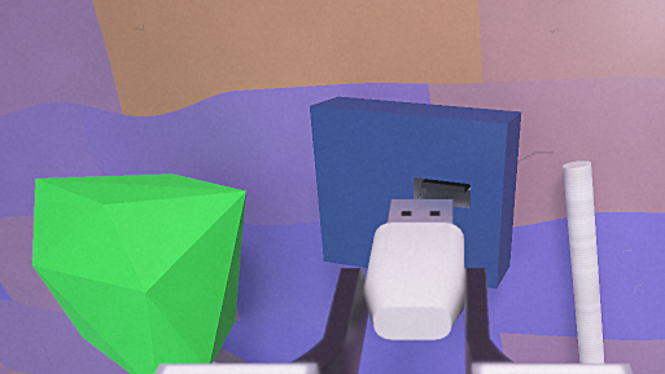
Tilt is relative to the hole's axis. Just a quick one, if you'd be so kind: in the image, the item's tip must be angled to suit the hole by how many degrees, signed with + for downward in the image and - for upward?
+11.4°

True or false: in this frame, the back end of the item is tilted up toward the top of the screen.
False

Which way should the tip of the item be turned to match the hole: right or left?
Right

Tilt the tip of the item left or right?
Right

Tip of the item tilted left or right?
Left
